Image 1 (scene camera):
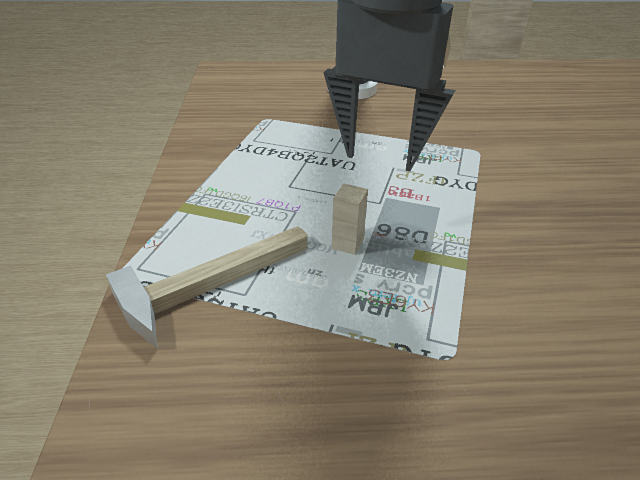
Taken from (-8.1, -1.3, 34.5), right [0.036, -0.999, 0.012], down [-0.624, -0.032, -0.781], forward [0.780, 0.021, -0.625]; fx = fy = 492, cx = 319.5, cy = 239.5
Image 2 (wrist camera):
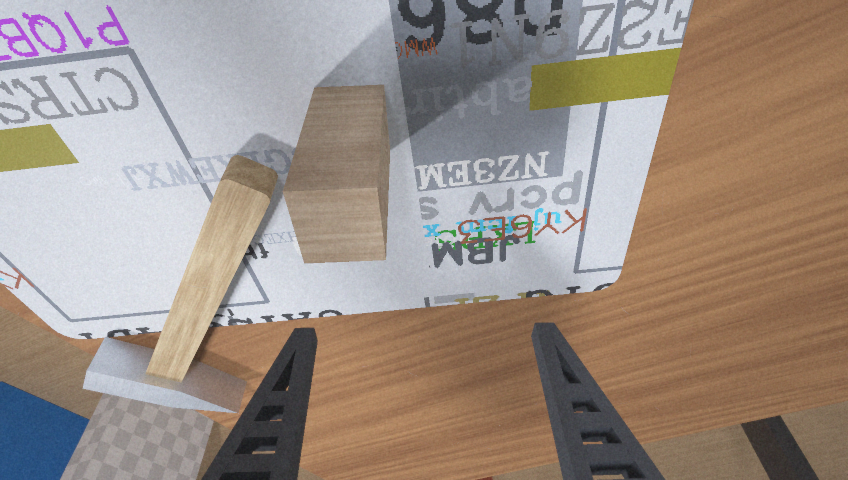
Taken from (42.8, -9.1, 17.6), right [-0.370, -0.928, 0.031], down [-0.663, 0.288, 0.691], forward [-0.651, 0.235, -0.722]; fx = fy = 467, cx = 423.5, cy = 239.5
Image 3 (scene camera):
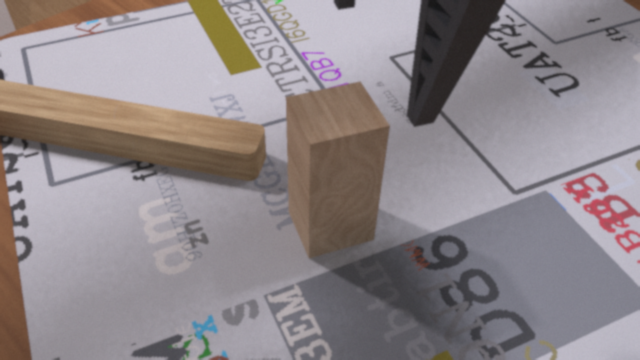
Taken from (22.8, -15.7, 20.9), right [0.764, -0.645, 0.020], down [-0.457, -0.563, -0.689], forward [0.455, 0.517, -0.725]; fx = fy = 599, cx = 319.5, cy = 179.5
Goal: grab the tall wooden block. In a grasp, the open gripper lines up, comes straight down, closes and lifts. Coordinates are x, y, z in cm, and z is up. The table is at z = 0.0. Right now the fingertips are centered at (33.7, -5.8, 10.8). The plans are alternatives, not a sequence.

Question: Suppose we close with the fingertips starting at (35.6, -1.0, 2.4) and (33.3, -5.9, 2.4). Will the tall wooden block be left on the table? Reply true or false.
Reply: false

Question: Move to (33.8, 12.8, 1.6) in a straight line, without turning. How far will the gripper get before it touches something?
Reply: All the way

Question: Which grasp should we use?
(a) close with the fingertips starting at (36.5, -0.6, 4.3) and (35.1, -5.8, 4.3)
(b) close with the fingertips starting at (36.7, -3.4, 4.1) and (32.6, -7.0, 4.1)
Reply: (a)

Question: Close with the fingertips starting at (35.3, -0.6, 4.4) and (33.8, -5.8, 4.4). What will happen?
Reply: It's held firmly, and lifts cleanly.

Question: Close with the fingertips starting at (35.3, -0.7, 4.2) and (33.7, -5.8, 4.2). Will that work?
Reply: Yes.

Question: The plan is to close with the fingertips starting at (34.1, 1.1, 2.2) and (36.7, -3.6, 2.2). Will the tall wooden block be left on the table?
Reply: Yes

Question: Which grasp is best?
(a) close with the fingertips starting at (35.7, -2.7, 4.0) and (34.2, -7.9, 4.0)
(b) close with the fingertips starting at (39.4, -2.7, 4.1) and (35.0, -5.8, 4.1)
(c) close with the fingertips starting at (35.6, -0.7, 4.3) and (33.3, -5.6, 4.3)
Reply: (c)

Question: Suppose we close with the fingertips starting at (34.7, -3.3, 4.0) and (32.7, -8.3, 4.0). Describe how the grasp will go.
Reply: A finger hits the tall wooden block on the way in.

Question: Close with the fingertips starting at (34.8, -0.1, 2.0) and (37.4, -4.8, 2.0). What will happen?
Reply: It slips out as the fingers close.
